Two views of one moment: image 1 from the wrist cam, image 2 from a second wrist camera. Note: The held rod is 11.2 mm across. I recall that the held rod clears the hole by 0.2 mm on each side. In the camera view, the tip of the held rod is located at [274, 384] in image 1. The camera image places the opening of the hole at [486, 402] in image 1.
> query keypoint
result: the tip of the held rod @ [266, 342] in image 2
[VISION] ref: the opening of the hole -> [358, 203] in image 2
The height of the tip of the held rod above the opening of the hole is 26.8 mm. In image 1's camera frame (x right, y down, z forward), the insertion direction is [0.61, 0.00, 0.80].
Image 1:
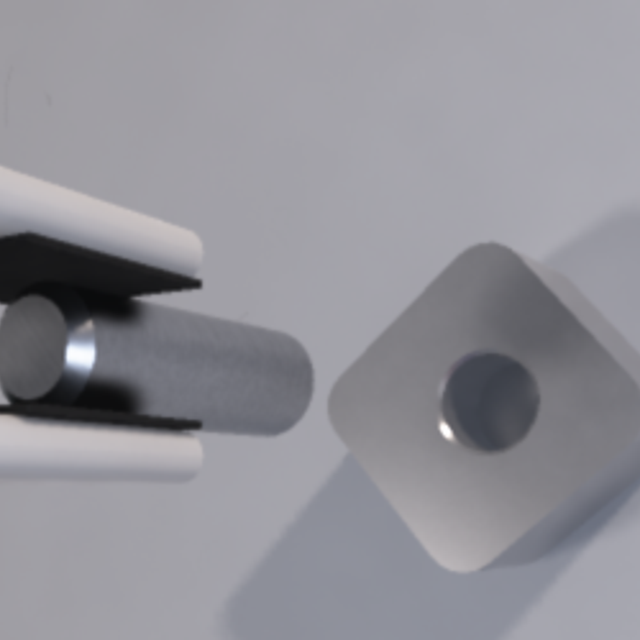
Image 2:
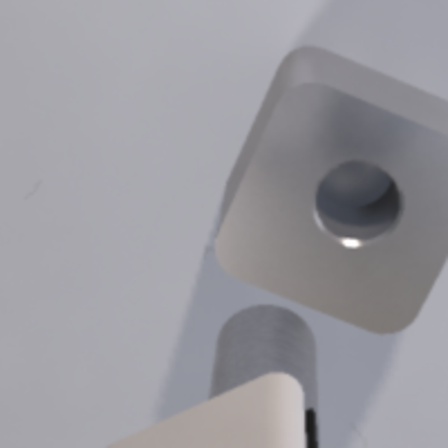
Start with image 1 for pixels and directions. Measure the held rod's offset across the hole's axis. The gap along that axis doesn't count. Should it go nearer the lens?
Yes
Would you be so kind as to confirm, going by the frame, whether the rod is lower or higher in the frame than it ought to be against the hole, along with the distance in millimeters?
Lower, 1.9 mm
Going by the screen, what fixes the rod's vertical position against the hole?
Bring it higher
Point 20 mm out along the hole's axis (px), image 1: [413, 389]
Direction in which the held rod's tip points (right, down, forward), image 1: [0.61, 0.00, 0.80]
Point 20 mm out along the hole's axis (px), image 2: [367, 273]
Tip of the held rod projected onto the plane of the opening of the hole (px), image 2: [272, 237]
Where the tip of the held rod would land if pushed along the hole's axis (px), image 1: [387, 402]
